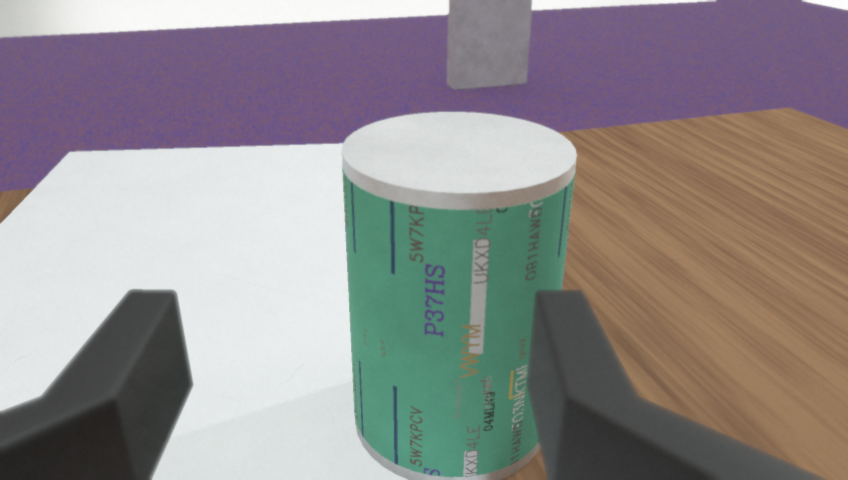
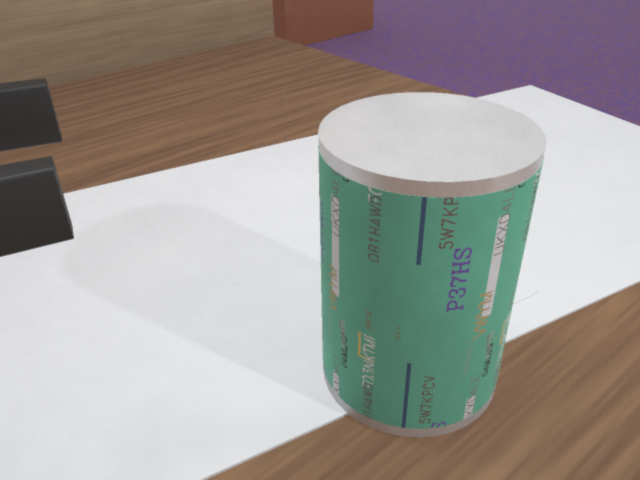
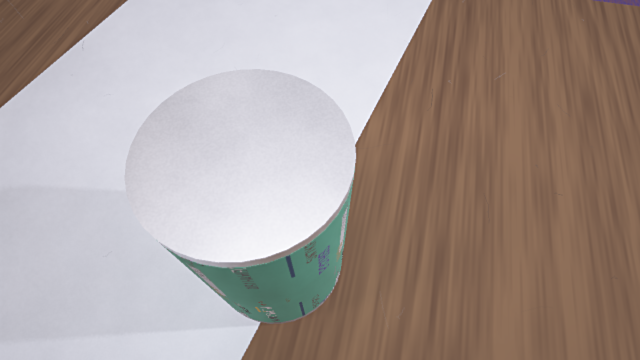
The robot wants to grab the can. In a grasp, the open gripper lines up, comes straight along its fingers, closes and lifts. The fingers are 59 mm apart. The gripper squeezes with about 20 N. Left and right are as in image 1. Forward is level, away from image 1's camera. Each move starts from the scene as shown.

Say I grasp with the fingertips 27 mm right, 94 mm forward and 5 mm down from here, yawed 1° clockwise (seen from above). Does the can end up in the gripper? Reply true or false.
false

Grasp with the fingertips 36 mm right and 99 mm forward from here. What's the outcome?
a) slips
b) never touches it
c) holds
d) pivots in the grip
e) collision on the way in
e

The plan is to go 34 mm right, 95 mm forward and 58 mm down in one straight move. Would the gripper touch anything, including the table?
Yes
